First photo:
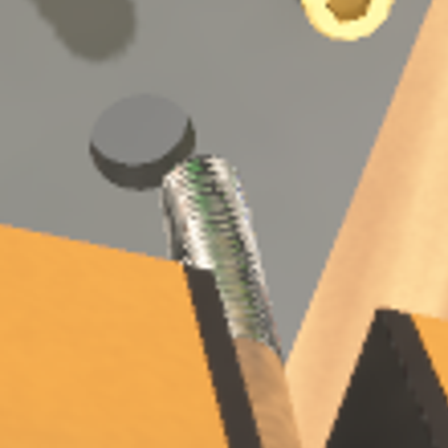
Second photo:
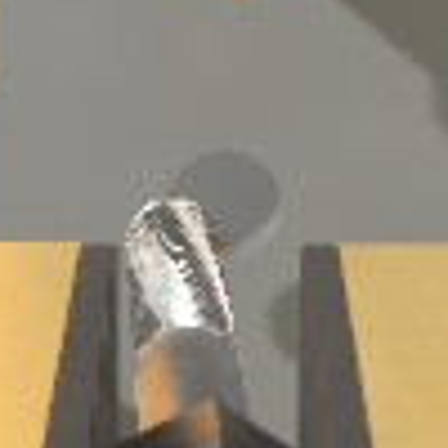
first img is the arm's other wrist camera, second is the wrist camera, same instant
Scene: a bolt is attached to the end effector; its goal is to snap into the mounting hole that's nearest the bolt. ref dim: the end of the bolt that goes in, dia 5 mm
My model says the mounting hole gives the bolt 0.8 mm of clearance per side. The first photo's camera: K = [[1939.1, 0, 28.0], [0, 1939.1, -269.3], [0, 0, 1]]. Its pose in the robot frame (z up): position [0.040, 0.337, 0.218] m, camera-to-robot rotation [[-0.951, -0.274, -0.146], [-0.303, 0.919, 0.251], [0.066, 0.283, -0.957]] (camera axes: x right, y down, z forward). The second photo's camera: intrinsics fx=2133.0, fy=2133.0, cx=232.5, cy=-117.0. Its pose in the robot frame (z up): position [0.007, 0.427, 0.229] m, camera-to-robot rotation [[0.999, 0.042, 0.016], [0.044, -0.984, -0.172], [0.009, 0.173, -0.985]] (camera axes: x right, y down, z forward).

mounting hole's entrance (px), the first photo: (142, 142)
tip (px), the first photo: (202, 190)
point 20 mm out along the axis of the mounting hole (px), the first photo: (189, 331)
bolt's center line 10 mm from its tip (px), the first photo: (219, 282)
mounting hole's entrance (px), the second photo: (225, 205)
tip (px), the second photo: (171, 238)
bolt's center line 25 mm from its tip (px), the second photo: (195, 430)
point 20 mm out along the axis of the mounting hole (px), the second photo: (227, 339)
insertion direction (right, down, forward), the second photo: [-0.01, -0.17, 0.98]
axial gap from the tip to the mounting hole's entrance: 5.0 mm
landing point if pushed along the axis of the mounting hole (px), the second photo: (172, 209)
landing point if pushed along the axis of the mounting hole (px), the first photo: (189, 149)
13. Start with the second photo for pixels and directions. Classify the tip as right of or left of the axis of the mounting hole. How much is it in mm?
left, 3.0 mm
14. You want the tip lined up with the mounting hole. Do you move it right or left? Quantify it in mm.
right, 3.0 mm
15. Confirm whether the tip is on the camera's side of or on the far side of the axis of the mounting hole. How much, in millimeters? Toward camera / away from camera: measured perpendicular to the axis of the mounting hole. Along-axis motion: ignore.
far side, 0.3 mm
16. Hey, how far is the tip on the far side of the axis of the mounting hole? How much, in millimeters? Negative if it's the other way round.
0.3
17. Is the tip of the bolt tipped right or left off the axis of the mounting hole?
left
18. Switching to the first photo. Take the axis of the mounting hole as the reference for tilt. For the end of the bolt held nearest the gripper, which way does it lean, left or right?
left
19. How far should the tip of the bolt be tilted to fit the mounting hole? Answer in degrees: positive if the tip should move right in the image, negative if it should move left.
-3°
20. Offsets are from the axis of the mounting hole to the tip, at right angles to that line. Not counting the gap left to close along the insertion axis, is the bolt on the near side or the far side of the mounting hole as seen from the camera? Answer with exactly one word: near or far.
far
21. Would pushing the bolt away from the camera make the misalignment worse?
Yes
